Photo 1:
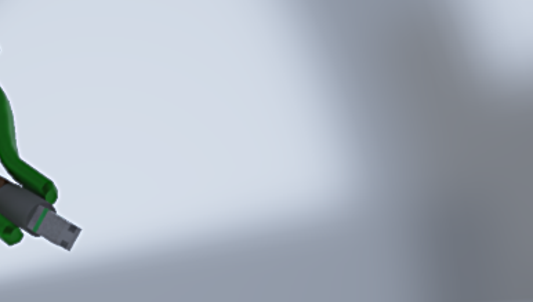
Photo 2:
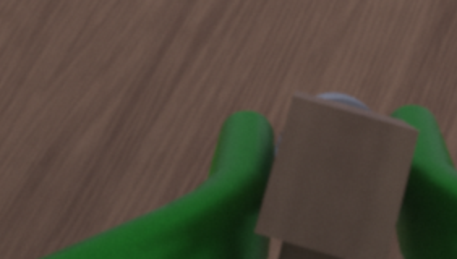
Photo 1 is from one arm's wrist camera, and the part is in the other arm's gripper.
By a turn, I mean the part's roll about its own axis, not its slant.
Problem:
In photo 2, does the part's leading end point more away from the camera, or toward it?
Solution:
Away

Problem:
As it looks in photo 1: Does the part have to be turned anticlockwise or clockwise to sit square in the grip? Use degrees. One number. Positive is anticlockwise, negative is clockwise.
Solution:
-17.4
